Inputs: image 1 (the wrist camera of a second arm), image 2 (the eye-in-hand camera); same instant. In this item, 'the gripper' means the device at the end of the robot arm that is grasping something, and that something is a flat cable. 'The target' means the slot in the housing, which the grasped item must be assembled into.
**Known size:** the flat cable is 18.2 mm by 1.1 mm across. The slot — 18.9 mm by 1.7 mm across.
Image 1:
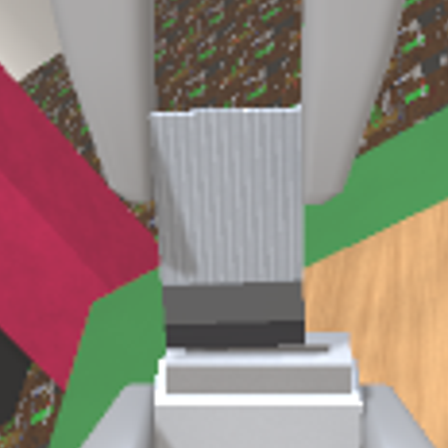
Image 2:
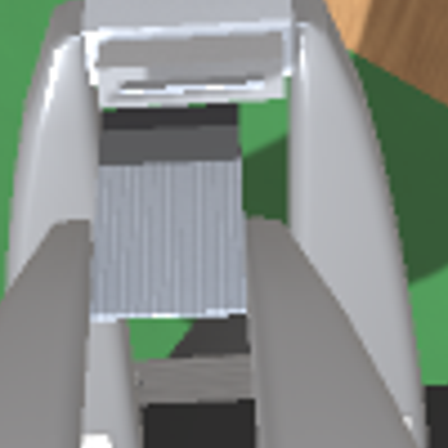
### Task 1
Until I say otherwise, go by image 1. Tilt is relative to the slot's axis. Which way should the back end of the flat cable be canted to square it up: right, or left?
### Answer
It should be canted right.
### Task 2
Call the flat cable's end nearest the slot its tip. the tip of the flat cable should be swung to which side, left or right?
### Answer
left
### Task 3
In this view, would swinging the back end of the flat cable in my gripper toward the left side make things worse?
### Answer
Yes
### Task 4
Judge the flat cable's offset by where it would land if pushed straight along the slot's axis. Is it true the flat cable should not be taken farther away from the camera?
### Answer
No
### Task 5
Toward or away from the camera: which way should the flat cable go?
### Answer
Away from the camera
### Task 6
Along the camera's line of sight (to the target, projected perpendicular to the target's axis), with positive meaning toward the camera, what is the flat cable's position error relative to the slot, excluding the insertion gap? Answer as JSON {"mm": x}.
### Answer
{"mm": 2.3}
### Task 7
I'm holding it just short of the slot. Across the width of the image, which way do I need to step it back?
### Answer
To the right.
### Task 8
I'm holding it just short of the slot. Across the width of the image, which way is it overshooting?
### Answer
To the left.
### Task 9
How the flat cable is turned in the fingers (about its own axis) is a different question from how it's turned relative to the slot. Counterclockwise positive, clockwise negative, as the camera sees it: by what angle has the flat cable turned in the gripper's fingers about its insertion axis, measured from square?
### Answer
4°
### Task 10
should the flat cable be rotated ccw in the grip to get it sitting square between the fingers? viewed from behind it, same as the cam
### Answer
no
